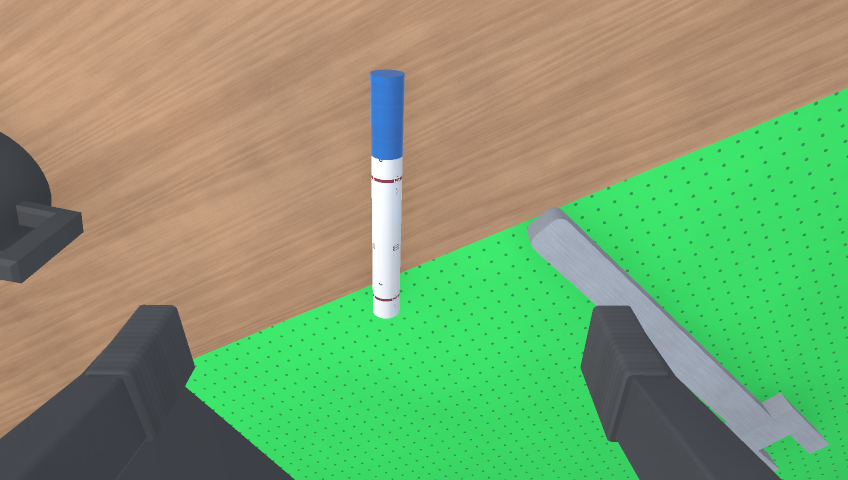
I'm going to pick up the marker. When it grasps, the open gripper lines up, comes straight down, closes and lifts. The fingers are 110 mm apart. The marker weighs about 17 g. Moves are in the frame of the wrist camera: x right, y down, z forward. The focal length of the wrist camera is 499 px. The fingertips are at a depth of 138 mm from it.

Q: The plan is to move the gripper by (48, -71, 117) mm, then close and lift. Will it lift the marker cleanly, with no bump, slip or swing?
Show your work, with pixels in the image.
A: Open fingertips: (389, 154) and (605, 154)
Their height above the table: 7 mm
Way in: a finger hits the marker at (386, 159).
Answer: No

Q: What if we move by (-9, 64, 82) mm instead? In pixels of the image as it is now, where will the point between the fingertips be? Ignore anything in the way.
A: (379, 447)

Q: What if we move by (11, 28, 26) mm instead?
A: (426, 407)
